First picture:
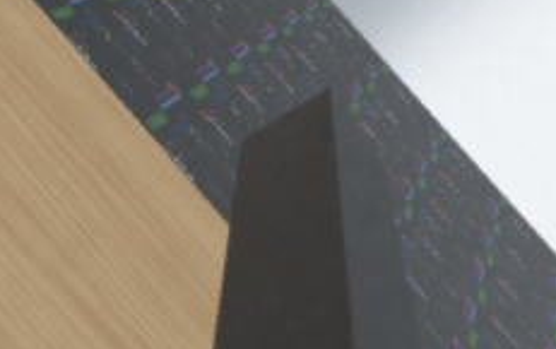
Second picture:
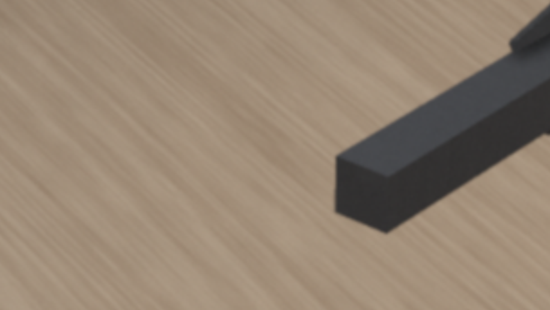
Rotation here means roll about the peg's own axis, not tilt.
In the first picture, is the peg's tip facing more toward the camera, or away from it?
away
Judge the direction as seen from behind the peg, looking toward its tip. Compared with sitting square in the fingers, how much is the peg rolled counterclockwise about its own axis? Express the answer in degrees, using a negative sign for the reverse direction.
32
